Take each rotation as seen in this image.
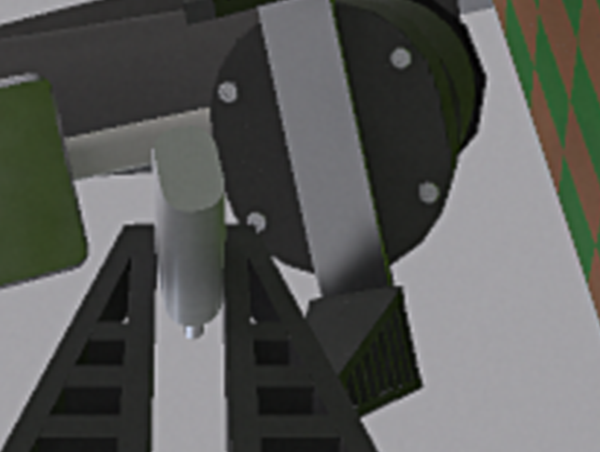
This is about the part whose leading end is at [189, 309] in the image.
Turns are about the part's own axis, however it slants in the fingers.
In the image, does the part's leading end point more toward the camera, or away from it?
Away

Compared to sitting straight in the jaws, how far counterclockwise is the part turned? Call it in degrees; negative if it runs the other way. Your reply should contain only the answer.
11

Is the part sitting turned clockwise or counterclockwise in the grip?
Counterclockwise
